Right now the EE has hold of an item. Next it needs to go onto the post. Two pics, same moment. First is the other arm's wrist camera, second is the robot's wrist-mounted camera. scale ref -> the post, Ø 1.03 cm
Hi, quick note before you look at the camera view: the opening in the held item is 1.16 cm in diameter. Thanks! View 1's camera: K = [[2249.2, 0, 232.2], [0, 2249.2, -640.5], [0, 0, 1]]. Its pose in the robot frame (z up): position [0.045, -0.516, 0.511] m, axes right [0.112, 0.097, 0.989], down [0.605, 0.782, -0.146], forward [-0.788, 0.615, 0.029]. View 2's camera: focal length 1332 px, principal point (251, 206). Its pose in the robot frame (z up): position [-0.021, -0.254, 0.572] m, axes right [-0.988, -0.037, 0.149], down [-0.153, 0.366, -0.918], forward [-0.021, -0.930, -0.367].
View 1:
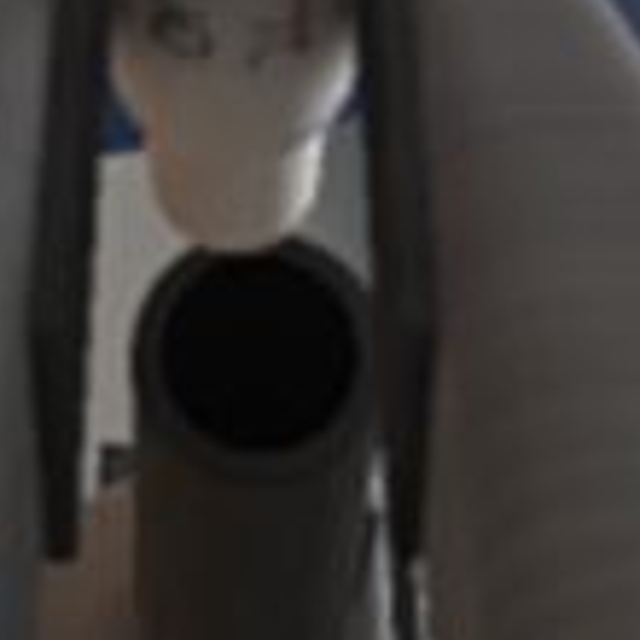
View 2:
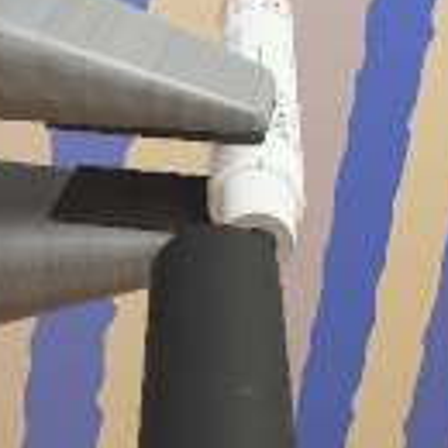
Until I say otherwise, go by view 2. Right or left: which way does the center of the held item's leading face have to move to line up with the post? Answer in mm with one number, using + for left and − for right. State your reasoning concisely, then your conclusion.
Leading end at (215, 279), post at (256, 275)
Gap along the axis ≈ 3.7 mm
Pushed straight on, it lands at (216, 263)
Its miss has a component of 40.6 px left
Scale that way ≈ 8.55 px/mm
Offset = 40.6 / 8.55 = 4.7 mm
=> -4.7
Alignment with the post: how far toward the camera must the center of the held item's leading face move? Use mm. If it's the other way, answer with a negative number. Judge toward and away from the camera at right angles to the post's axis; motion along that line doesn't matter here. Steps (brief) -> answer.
View 2: leading end at (215, 279), post at (256, 275)
View 1: leading end at (259, 350), post at (232, 239)
Let g be the gap along the axis, d the offset away from view 2's camera, and s the offset to the right in view 2
s ≈ -4.7 mm
In view 2 it looks 0.4 mm out along the axis: 0.5 g + 0.86 d + 0.03 s = 0.4
In view 1 it looks 1.5 mm across the axis (right is positive): -1.0 d + 0.01 s = 1.5
Solving: g = 3.7 mm, d = -1.5 mm
=> -1.5
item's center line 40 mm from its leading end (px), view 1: (243, 607)
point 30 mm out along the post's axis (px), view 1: (232, 468)
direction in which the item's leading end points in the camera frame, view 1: [0.02, -0.74, -0.67]
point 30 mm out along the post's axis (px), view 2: (256, 430)
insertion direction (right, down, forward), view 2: [0.00, -0.46, 0.89]
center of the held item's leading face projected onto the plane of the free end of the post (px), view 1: (259, 319)
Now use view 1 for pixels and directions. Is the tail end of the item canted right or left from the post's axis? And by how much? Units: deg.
left, 1°
